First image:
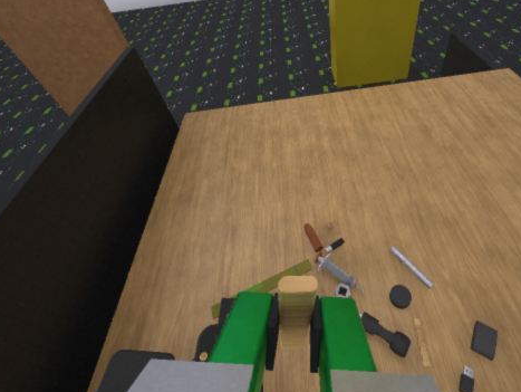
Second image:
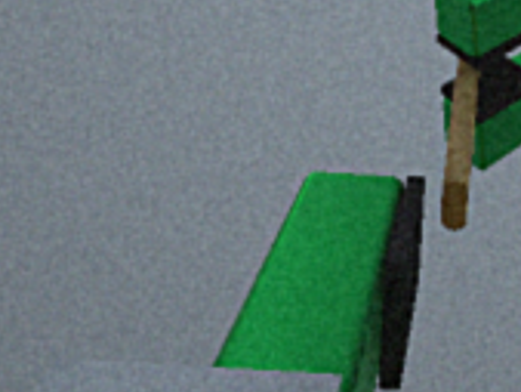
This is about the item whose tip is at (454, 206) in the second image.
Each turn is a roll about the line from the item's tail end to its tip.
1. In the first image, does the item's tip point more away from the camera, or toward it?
away
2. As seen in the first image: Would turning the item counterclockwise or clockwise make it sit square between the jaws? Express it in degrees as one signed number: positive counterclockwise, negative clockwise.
-5
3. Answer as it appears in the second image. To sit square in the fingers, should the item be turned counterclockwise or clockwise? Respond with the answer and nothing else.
counterclockwise
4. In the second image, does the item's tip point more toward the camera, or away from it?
toward
